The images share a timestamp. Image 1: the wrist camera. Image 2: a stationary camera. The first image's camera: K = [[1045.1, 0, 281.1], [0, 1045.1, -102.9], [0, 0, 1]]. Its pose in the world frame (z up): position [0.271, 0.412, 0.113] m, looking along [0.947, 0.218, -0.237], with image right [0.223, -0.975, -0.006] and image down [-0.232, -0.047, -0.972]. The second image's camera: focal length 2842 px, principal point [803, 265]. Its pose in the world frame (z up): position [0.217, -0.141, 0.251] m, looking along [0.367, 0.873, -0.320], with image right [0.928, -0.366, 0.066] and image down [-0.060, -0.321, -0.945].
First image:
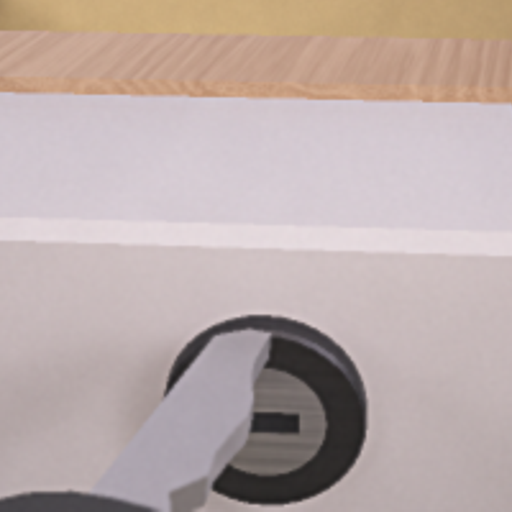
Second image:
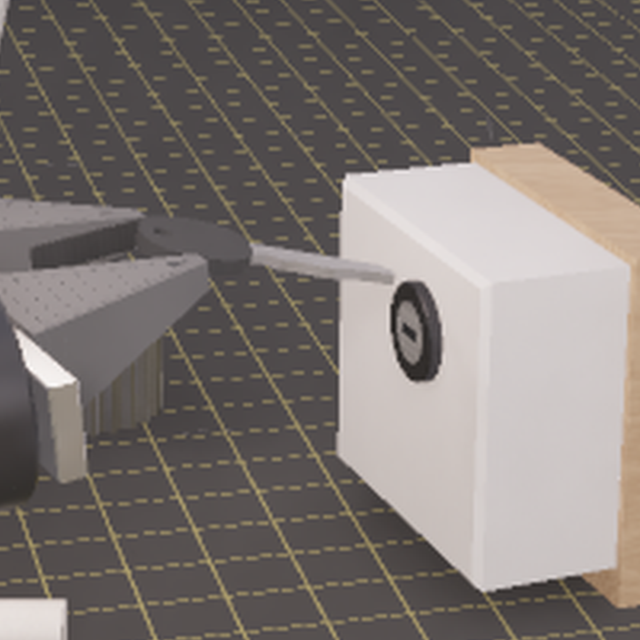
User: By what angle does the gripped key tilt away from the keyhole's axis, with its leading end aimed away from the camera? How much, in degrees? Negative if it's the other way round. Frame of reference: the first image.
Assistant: 11
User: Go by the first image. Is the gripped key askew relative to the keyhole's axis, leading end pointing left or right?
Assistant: Right
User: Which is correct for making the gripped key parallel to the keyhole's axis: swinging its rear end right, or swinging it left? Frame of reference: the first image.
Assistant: Right
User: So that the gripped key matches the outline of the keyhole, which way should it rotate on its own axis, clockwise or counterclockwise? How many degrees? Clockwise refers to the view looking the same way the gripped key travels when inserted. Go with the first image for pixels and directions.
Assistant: Counterclockwise, 3°
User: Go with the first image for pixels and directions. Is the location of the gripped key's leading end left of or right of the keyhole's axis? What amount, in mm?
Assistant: Left, 2 mm
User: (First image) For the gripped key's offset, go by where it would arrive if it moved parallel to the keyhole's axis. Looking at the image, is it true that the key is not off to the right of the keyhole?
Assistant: Yes
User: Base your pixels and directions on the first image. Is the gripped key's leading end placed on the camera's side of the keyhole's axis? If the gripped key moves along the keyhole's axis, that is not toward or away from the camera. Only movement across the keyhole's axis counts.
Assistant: Yes
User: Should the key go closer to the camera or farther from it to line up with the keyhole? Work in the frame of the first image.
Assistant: Farther
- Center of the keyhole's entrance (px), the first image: [263, 422]
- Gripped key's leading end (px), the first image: [259, 343]
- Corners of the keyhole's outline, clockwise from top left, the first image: [227, 410], [300, 413], [300, 434], [227, 431]
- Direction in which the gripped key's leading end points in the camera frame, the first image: [0.27, -0.01, 0.96]
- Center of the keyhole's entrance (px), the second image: [409, 332]
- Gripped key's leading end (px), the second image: [393, 278]
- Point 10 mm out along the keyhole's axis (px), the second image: [367, 337]
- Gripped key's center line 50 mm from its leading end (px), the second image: [166, 240]
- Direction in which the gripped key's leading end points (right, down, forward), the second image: [0.91, 0.16, 0.38]
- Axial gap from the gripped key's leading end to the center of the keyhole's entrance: 4 mm
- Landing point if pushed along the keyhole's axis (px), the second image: [410, 276]
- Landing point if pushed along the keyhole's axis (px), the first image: [262, 318]
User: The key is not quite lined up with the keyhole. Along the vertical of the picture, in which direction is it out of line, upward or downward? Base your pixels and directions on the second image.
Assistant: Upward
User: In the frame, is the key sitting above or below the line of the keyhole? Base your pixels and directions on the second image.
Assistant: Above
